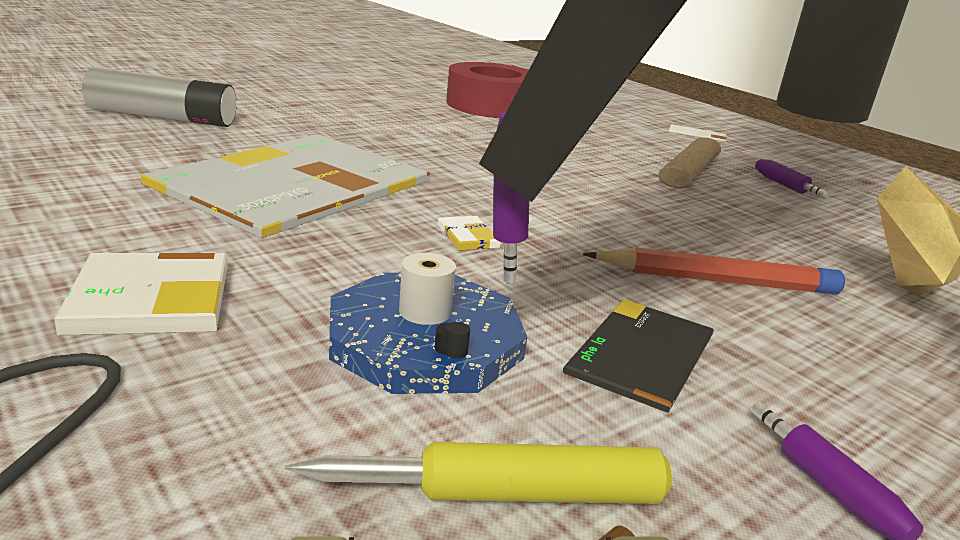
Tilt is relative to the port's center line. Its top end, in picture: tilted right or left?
left
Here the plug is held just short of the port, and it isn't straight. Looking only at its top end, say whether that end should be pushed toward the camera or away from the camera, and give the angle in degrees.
Away from the camera, 4°
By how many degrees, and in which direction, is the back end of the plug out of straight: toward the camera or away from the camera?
4°, toward the camera
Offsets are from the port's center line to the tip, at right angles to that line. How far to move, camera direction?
5.9 mm away from the camera.
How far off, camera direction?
5.9 mm too close to the camera.
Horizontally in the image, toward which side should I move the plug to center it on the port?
The left.
